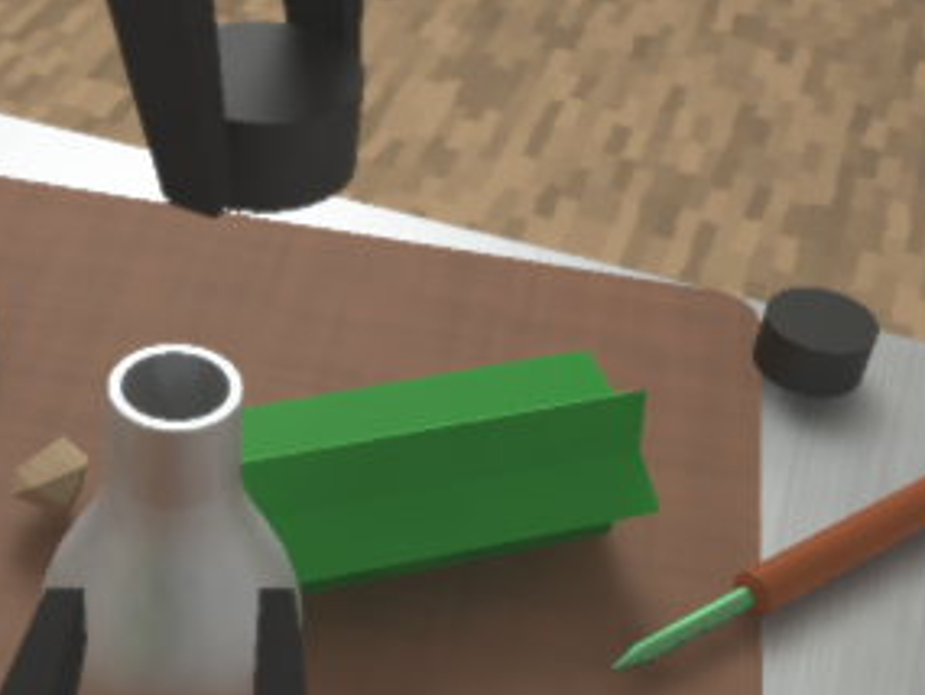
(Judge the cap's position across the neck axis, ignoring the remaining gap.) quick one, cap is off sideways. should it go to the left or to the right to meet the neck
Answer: to the left
